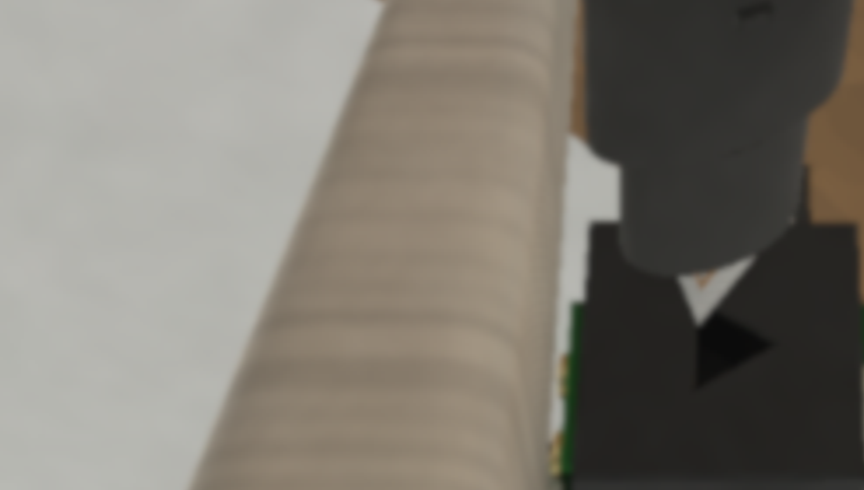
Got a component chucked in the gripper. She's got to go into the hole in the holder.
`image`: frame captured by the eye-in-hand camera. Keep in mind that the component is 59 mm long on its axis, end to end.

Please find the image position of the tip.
(706,277)
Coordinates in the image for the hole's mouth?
(722,342)
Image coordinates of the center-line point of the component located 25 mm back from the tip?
(720,63)
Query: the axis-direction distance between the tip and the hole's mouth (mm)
12.0 mm
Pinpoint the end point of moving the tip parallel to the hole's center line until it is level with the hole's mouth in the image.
(706,352)
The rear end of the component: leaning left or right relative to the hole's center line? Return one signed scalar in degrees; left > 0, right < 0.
-2
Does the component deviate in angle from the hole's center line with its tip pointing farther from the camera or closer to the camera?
Closer
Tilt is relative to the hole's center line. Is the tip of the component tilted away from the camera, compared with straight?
No
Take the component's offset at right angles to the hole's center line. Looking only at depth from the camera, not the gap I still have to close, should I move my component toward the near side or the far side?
Toward the far side.
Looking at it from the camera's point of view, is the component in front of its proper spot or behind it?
front
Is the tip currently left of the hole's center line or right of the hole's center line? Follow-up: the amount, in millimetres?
Left, 1.1 mm
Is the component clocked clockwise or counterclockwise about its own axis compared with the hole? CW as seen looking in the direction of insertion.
Counterclockwise
